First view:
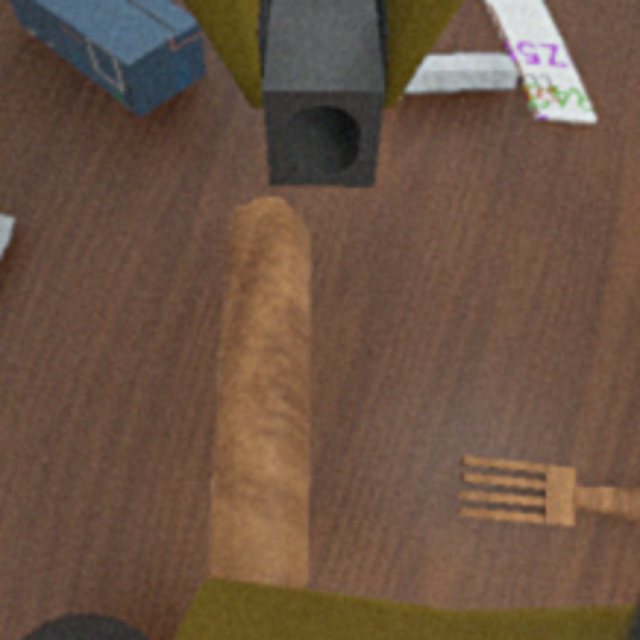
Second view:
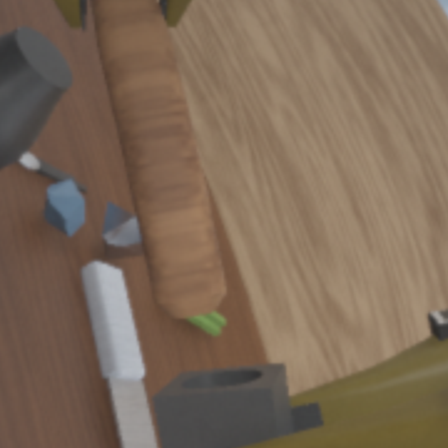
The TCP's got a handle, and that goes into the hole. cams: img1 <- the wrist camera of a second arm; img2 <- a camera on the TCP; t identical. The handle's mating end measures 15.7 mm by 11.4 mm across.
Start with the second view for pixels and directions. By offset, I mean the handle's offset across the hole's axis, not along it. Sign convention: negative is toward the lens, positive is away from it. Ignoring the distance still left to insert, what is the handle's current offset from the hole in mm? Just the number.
10
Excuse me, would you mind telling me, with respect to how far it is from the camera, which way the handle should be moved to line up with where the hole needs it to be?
Nearer the camera
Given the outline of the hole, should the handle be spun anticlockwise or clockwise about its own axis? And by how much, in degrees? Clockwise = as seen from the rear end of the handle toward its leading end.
23° clockwise
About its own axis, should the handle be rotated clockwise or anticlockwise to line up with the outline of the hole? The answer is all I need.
clockwise
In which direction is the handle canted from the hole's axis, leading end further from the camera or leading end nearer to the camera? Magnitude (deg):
0°
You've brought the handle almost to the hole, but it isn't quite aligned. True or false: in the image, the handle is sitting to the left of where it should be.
True
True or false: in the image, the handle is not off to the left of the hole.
False
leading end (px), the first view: (271, 214)
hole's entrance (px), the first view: (322, 141)
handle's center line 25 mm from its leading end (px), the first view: (266, 332)
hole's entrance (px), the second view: (221, 378)
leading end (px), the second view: (193, 314)
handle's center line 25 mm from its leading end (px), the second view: (171, 200)
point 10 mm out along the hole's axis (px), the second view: (213, 330)
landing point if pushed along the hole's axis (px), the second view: (204, 371)
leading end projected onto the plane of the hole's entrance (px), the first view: (274, 165)
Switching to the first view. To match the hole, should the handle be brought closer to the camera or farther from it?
Closer
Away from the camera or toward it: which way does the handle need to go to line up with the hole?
toward
